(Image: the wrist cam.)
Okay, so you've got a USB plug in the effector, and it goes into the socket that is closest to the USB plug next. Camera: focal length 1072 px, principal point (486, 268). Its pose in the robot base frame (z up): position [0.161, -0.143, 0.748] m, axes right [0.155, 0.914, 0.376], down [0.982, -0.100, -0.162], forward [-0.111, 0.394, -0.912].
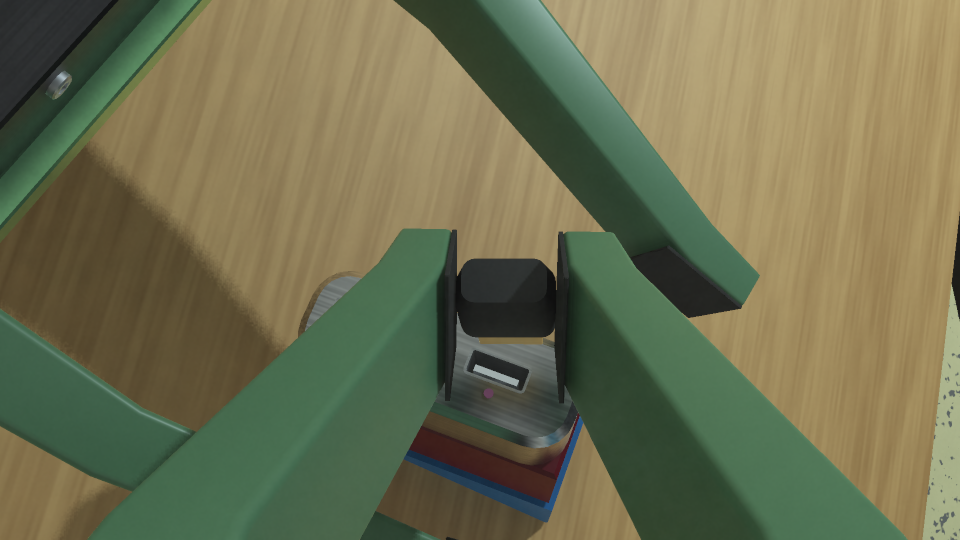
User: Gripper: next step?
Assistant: Swing the USB plug's back end 3° to the right, pivoting on its tip. Twist it 20° clockwise, as seen from its back end. Move the USB plug 2.7 mm to the left and 2.4 mm toward the bottom of the picture. Then push it straight in.
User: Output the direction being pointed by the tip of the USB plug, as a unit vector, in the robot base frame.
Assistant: [0.24, 0.39, -0.89]
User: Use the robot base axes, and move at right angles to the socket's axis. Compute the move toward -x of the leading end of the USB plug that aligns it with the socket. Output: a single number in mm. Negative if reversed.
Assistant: -1.9
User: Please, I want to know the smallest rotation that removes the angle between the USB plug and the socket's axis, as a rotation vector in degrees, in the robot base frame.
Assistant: [-3, 1, 0]
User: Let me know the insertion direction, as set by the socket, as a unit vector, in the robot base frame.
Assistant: [0.22, 0.35, -0.91]
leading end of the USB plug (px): (511, 333)
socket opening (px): (497, 370)
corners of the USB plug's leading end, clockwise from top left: (480, 321), (543, 321), (543, 344), (479, 344)
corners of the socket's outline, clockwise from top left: (473, 349), (529, 370), (521, 391), (465, 370)
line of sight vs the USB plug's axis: 17°
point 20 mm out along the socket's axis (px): (497, 344)
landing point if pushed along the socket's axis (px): (510, 358)
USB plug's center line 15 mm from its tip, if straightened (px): (512, 309)
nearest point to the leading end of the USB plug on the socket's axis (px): (497, 345)
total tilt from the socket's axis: 3°
